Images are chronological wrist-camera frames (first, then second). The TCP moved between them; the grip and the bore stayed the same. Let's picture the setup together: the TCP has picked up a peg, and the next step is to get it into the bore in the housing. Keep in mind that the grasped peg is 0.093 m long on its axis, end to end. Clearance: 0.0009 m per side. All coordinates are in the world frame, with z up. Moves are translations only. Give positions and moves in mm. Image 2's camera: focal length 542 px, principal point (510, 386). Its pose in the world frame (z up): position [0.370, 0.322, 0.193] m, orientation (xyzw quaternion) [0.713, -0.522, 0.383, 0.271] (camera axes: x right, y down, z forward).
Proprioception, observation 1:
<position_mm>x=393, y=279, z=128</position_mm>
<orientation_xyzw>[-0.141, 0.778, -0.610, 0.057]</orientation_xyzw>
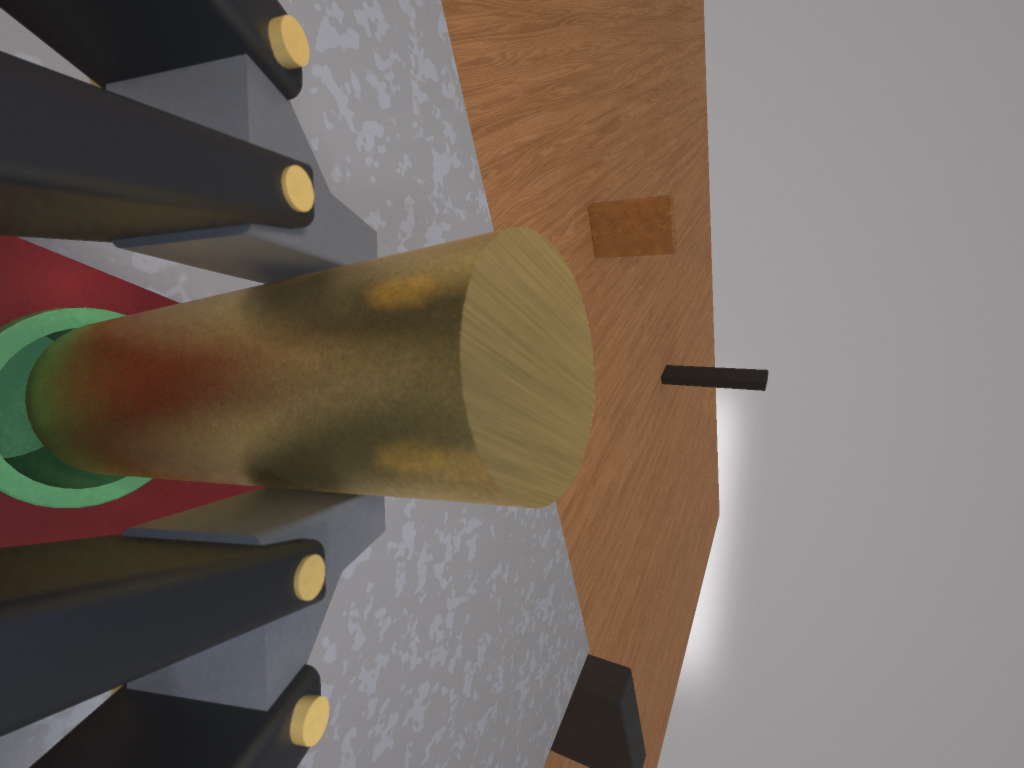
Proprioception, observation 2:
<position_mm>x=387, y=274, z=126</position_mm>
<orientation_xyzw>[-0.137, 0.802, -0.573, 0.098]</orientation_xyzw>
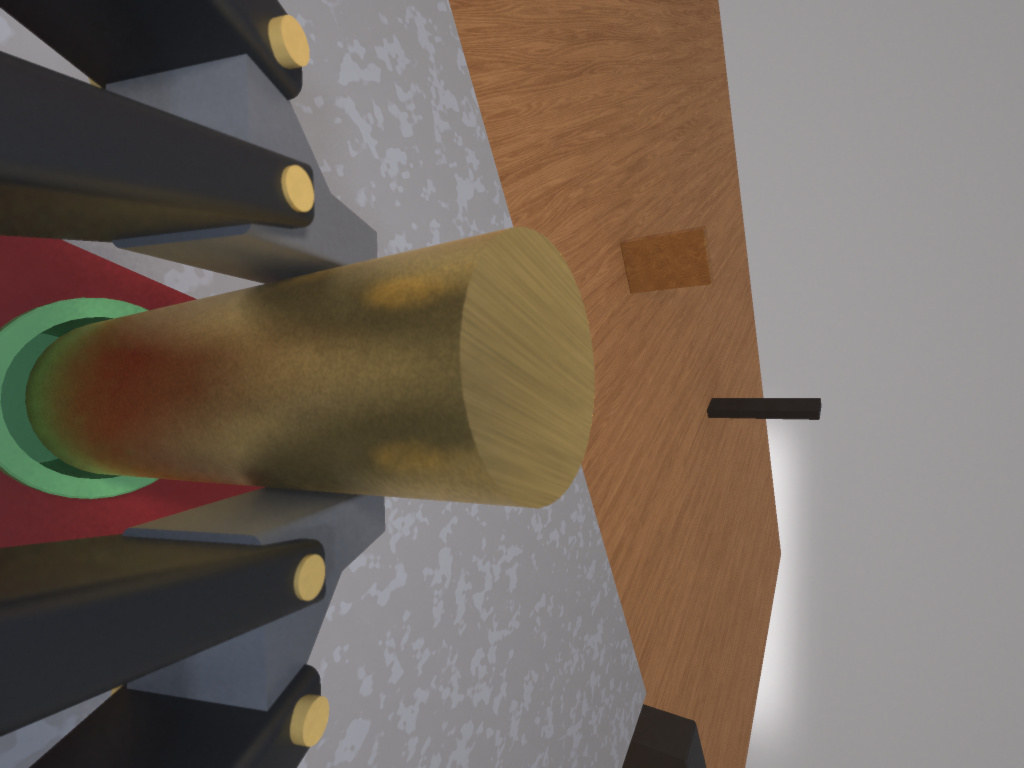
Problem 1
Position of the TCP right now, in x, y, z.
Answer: x=387, y=274, z=126
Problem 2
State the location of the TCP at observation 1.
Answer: x=393, y=279, z=128
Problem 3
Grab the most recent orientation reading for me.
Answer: [-0.137, 0.802, -0.573, 0.098]
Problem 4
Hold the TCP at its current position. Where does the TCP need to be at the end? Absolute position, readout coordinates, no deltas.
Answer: x=387, y=274, z=126
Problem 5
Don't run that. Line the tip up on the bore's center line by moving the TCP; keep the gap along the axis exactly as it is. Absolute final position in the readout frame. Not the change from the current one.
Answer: x=387, y=275, z=126
